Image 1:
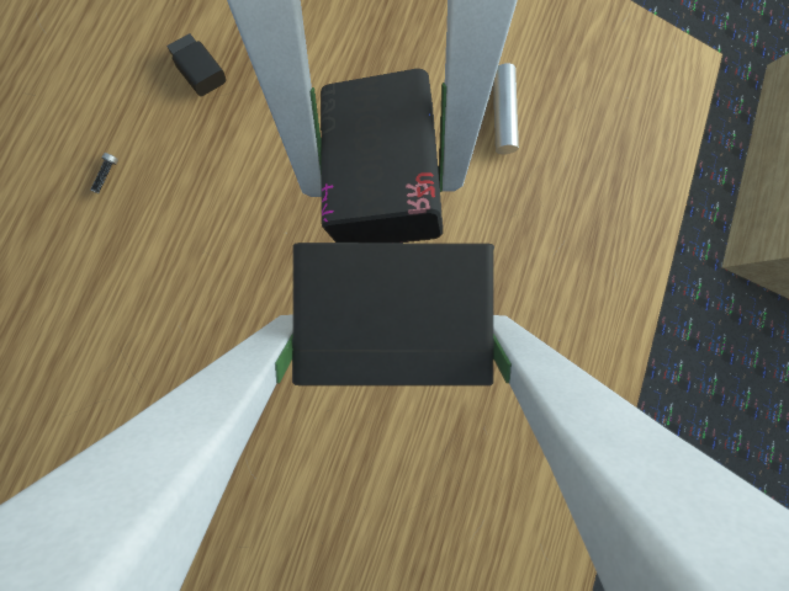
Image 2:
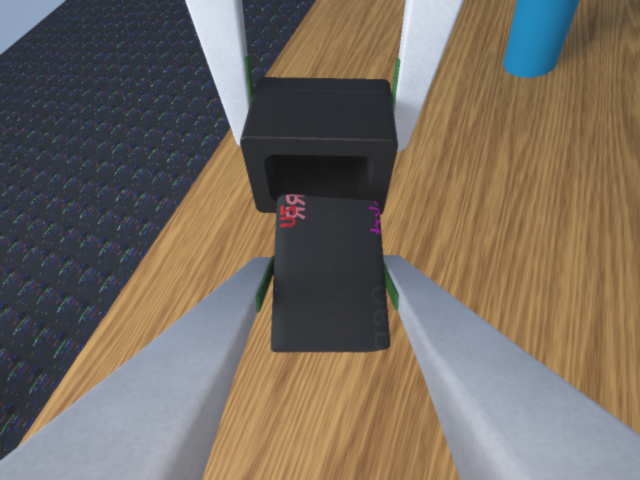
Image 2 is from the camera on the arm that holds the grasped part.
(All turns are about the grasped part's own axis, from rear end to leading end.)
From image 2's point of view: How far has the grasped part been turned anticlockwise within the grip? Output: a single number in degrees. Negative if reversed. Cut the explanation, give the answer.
-11

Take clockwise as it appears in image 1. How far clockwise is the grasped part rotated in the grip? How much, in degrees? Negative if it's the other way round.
-11

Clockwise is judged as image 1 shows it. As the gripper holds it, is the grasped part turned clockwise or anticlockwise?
Anticlockwise
